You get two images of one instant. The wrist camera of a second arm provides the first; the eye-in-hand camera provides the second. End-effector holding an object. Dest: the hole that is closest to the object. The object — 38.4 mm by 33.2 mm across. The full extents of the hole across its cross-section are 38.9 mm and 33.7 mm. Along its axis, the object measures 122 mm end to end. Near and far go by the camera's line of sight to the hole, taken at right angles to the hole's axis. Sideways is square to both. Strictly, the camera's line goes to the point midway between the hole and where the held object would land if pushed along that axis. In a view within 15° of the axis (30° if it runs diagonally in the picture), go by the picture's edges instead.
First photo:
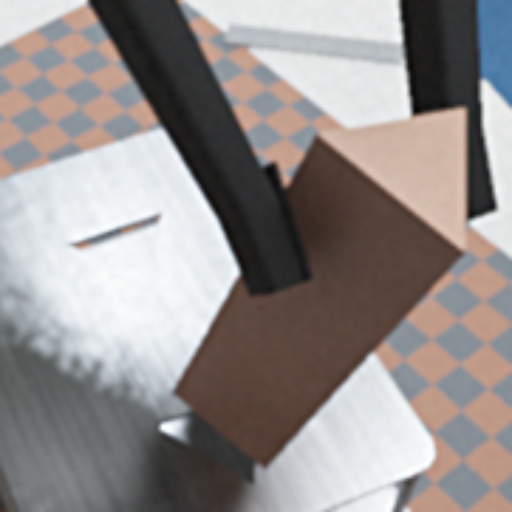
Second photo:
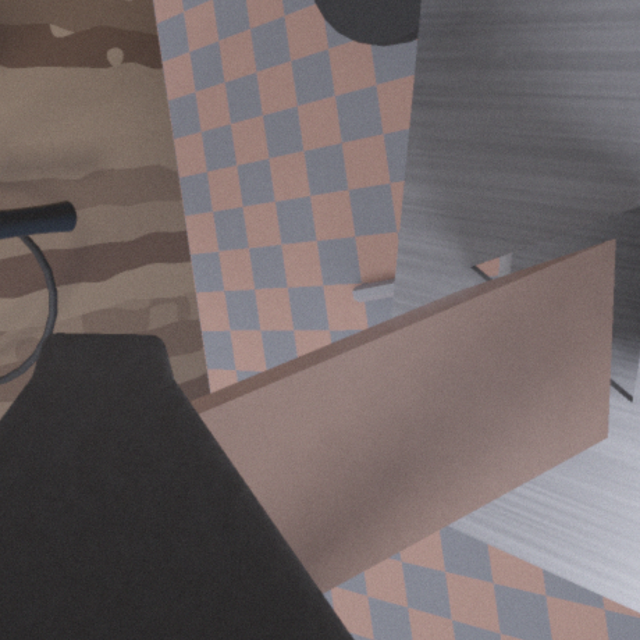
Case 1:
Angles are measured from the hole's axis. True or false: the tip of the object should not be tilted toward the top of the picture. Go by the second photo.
True

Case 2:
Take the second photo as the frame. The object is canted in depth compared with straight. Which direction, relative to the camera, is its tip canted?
Toward the camera

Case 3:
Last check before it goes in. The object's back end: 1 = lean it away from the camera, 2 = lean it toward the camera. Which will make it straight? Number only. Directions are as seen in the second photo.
2

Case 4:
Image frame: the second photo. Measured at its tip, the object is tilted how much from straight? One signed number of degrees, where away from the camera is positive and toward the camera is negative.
-17°

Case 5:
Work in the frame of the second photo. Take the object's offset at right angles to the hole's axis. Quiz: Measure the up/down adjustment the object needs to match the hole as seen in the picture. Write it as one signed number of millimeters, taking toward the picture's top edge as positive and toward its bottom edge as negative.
+4 mm

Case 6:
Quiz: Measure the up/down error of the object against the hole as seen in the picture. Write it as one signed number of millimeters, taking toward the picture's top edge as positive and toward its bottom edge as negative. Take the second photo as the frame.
-4 mm

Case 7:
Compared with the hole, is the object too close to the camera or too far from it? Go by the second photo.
Too far

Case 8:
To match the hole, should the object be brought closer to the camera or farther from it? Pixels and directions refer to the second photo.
Closer
